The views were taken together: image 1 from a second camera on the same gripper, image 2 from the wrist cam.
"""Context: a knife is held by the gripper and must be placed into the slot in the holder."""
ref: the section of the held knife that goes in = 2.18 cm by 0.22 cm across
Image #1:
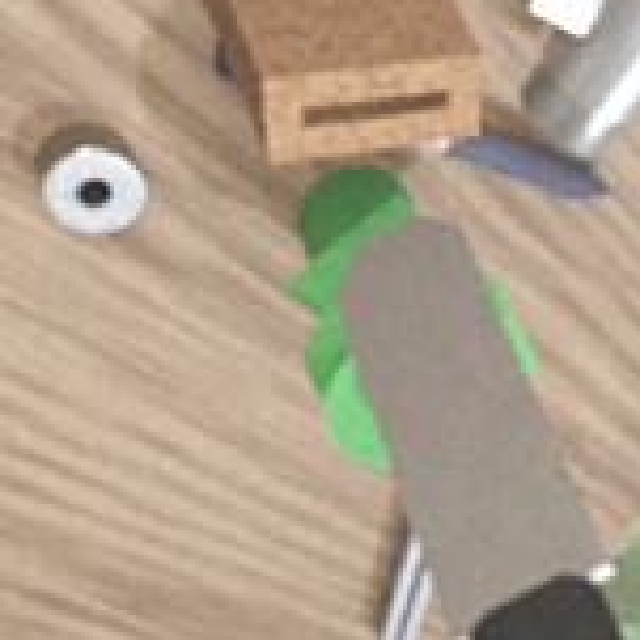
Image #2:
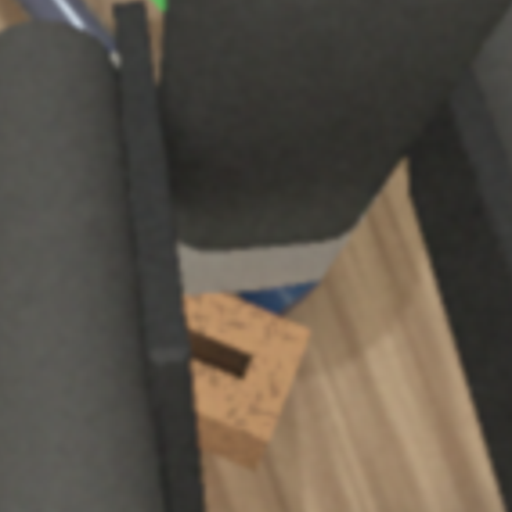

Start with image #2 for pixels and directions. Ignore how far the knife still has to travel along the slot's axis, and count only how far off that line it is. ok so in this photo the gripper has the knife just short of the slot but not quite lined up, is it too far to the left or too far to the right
too far to the right
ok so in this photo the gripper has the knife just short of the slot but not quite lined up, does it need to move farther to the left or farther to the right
farther to the left
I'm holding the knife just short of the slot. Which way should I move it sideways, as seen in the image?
Left.
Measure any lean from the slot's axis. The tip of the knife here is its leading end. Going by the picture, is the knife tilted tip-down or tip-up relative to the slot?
tip-up
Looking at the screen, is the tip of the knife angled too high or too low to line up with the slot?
Too high
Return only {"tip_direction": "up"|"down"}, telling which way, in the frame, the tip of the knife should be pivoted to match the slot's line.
{"tip_direction": "down"}
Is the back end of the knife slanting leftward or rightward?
It slants rightward.
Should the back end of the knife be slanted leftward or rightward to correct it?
It should be slanted leftward.
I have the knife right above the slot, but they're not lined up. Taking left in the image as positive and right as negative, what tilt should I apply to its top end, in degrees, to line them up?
2°
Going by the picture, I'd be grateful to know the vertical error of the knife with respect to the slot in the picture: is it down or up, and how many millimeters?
Up, 2.0 mm
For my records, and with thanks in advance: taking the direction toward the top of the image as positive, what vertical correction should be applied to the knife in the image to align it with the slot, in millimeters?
-2.0 mm
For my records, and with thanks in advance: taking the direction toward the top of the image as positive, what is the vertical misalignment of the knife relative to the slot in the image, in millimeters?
+2.0 mm
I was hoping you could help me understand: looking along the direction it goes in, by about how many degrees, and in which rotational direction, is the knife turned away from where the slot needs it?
28° counterclockwise
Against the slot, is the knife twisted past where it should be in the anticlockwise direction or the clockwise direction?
anticlockwise
